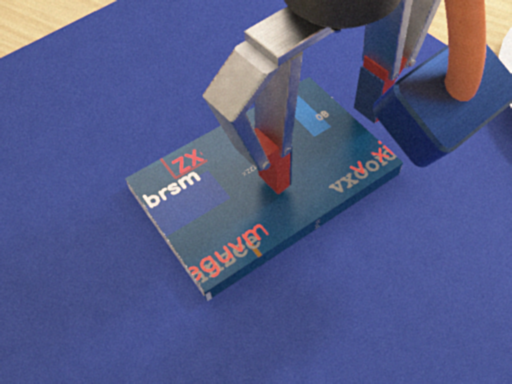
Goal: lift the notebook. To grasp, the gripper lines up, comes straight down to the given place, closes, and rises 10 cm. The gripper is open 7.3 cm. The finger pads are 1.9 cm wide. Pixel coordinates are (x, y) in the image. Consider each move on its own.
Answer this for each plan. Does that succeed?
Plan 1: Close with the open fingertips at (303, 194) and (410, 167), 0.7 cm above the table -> No
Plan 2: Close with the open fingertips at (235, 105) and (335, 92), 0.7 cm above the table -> No
